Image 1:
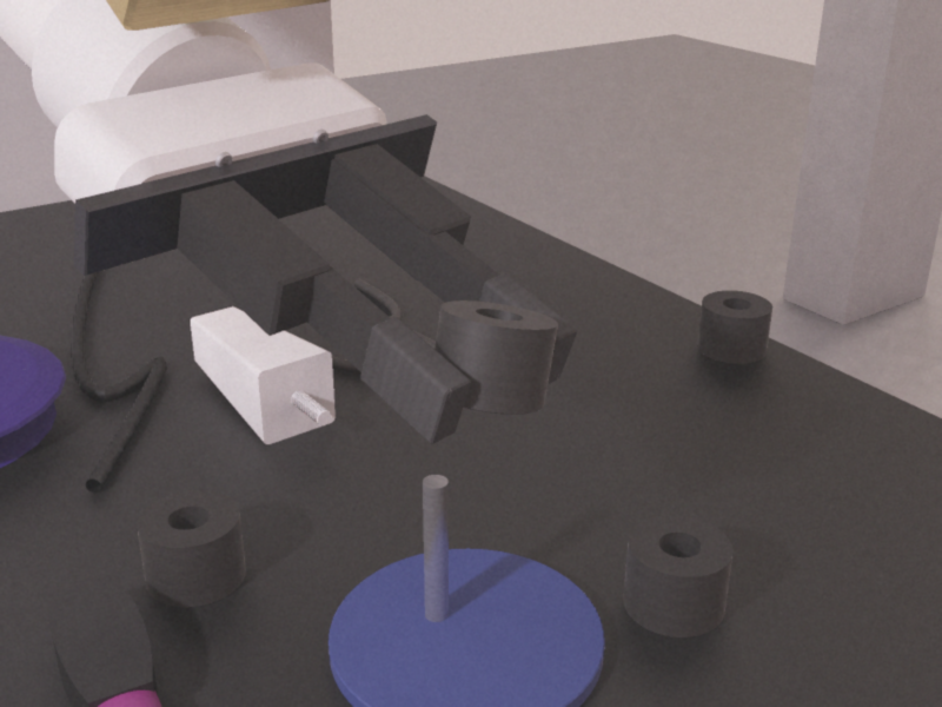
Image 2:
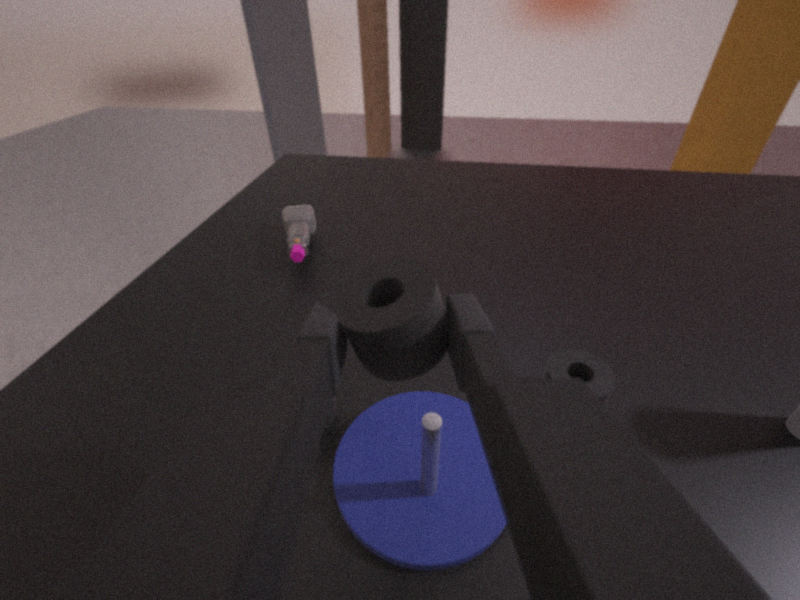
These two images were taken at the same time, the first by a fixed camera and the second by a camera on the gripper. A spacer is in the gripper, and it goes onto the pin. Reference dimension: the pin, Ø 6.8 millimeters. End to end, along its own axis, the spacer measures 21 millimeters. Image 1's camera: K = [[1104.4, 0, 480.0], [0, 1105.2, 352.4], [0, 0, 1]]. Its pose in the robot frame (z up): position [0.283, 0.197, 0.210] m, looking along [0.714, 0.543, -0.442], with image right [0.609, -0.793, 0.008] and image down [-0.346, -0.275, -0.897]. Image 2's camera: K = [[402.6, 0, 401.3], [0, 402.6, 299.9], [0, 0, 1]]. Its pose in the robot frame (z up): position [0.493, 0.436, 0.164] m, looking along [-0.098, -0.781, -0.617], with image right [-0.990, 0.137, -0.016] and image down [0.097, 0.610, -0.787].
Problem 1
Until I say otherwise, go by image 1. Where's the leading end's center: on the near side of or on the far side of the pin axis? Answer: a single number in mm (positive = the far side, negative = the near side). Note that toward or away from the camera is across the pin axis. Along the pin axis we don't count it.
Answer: -1

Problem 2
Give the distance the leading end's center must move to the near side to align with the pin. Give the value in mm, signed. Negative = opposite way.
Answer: -1

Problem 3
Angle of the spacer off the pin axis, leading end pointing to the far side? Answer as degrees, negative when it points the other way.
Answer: -13

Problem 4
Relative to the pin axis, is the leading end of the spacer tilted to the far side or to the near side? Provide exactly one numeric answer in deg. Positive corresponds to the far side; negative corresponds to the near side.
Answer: -13

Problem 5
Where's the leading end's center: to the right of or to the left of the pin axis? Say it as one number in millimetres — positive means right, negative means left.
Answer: 13

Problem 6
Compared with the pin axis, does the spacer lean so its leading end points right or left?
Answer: Left

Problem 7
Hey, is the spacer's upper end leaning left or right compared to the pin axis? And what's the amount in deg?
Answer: Right, 8°
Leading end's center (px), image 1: [486, 396]
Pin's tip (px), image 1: [435, 481]
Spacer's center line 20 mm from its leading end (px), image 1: [498, 320]
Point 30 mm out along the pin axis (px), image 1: [434, 381]
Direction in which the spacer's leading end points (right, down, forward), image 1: [-0.15, 0.96, 0.23]
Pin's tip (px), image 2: [431, 421]
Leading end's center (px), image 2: [404, 342]
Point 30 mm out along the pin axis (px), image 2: [435, 358]
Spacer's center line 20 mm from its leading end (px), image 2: [385, 296]
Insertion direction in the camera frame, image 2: [0.02, 0.79, 0.62]
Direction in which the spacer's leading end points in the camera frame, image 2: [0.27, 0.72, 0.64]
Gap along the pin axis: 26 mm
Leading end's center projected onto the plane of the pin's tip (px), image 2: [405, 396]
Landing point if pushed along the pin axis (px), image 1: [485, 484]

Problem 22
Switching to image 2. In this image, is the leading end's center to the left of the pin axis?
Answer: Yes

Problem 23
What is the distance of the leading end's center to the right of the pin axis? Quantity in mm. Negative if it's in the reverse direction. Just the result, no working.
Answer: -9
